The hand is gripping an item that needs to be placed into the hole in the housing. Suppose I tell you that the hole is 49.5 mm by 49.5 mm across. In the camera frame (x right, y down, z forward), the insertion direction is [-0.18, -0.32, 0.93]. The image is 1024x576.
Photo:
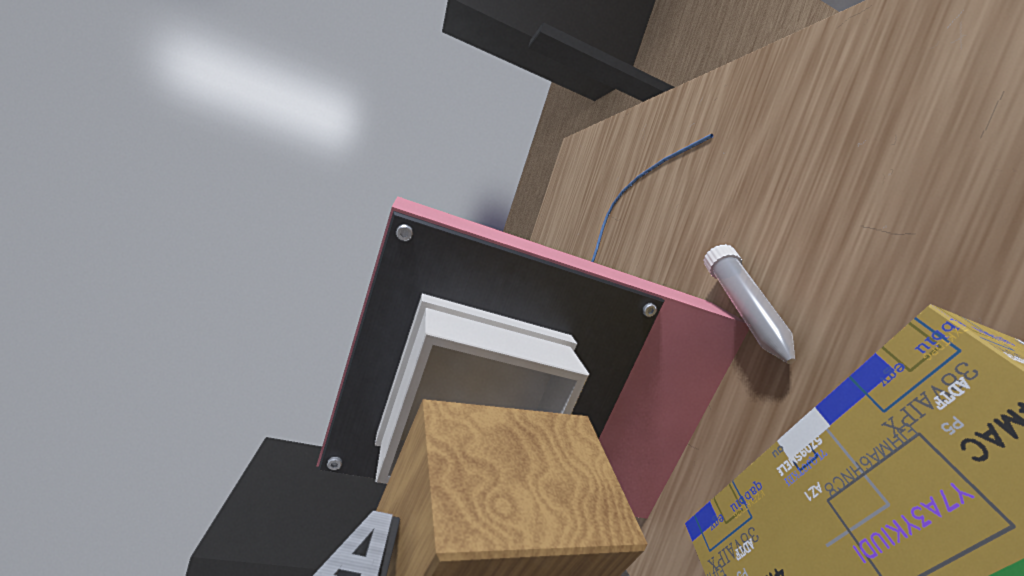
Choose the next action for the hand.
Tilt the item's back end 16° toward the camera, pivoting on its leading end. Move the item 2.8 mm right and 4.2 mm away from the camera. Then guide it straight in.

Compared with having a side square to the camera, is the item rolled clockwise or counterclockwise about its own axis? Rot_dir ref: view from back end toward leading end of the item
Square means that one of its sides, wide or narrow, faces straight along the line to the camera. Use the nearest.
Clockwise
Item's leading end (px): x=479, y=463
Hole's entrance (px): x=482, y=428
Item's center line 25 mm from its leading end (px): x=497, y=555
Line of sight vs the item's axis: 57°
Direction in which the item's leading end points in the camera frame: [-0.23, -0.55, 0.80]
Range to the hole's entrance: 15.1 cm
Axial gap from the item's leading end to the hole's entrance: 20.4 mm
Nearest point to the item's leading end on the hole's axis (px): x=491, y=472
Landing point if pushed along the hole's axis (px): x=472, y=419
